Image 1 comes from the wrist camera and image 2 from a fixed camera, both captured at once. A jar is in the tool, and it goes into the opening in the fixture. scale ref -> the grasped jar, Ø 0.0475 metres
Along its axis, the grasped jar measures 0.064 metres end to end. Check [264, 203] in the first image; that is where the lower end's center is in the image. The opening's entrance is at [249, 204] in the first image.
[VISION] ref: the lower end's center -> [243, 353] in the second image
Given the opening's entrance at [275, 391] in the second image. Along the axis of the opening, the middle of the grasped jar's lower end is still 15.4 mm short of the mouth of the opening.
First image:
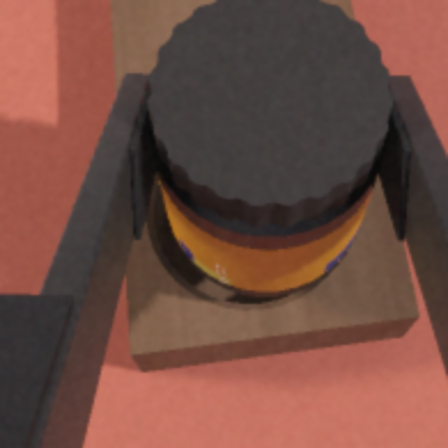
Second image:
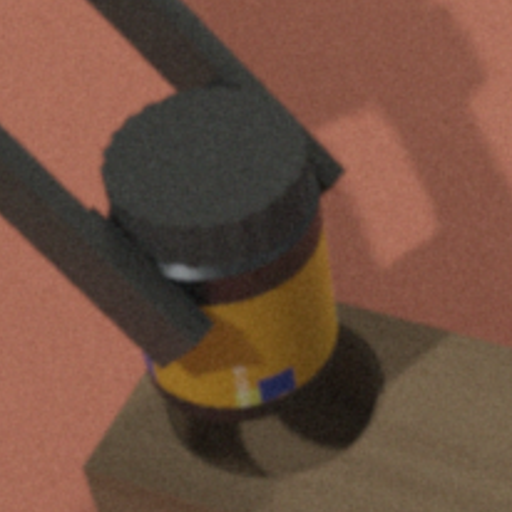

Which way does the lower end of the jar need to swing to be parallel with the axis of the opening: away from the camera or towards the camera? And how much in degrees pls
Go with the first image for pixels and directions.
0 deg
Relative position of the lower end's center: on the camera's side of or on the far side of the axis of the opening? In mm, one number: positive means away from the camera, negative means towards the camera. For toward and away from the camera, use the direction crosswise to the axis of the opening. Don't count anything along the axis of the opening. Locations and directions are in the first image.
-4.7
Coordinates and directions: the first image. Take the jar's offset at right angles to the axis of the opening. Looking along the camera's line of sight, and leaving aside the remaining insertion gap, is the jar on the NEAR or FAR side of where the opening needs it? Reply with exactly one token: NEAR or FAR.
NEAR
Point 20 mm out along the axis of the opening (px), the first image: [249, 178]
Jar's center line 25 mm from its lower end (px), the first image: [266, 166]
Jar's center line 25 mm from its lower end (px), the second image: [228, 282]
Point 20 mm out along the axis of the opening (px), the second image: [265, 337]
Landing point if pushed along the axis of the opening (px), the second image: [251, 394]
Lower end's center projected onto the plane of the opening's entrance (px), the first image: [263, 222]
